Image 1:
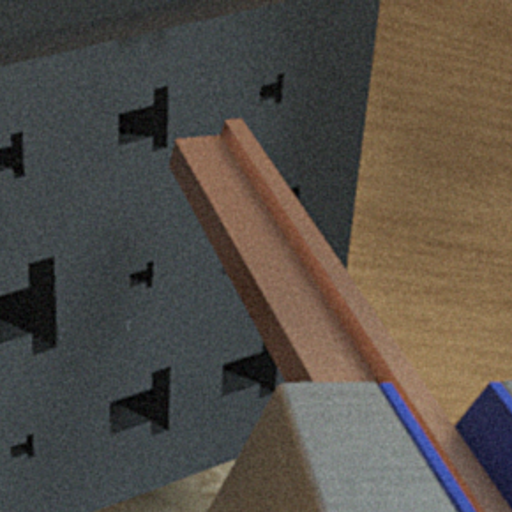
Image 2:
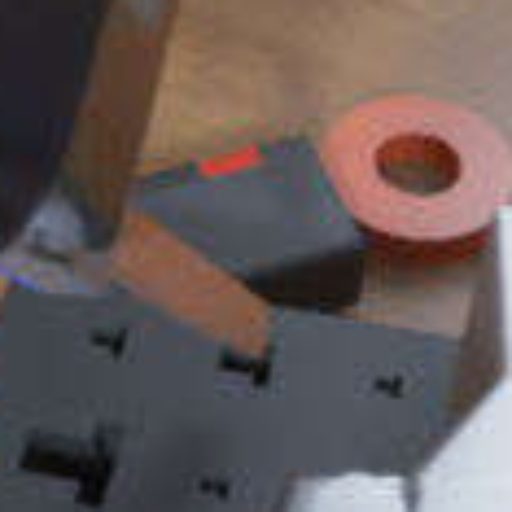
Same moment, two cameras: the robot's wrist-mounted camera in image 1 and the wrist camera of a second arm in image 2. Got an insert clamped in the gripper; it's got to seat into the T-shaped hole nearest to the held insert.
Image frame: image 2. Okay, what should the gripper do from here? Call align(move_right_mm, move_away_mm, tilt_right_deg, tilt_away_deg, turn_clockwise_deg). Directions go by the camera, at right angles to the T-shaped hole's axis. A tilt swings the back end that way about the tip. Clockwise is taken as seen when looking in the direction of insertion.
align(0.4, 2.5, 25, 17, -1)
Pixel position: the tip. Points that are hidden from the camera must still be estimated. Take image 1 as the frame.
(200, 147)
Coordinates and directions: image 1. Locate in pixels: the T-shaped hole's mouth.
(143, 123)
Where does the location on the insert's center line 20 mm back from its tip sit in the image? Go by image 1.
(253, 234)
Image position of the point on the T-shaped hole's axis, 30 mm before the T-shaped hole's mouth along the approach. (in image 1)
(318, 138)
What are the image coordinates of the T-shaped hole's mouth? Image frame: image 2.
(246, 362)
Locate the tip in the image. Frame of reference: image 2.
(243, 332)
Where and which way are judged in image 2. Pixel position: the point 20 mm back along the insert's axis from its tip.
(179, 290)
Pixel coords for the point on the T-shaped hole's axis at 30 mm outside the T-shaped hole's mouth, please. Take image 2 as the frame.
(244, 239)
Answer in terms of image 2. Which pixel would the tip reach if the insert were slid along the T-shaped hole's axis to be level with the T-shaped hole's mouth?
(243, 374)
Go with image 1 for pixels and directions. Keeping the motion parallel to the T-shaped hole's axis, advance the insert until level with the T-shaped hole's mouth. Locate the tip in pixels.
(144, 141)
